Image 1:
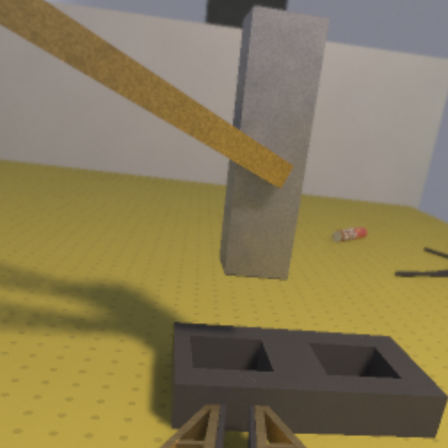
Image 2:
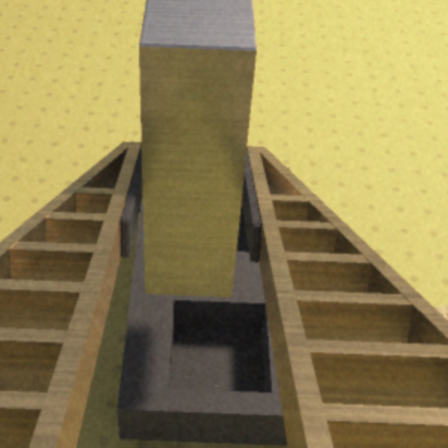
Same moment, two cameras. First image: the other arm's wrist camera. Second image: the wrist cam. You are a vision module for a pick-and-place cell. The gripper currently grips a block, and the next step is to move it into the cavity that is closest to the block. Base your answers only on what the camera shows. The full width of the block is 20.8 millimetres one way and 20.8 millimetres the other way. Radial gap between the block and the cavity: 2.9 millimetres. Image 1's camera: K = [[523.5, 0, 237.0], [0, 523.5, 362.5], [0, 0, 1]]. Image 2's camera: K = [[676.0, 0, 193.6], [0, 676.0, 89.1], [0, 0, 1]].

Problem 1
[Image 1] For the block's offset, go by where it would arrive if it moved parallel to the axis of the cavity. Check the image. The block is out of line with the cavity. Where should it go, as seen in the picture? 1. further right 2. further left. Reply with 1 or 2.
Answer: 2
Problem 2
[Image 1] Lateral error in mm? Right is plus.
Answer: 3.9 mm
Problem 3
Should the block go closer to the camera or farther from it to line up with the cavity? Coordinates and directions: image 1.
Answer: Closer
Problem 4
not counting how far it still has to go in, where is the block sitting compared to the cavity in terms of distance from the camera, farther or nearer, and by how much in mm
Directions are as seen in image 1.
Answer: farther, 9.9 mm
